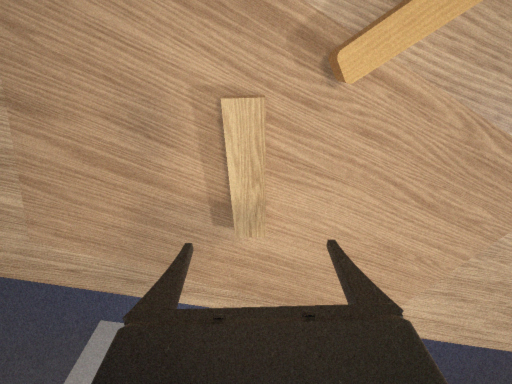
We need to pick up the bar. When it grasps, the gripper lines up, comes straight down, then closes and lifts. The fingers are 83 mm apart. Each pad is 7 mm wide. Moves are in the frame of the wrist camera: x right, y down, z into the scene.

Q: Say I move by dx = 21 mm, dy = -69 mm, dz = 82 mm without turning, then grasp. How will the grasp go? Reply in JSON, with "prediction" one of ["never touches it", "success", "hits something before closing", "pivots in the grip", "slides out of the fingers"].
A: {"prediction": "hits something before closing"}

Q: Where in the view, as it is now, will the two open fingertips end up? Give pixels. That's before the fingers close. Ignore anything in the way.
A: [238, 157] and [319, 155]

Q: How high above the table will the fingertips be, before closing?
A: 6 mm
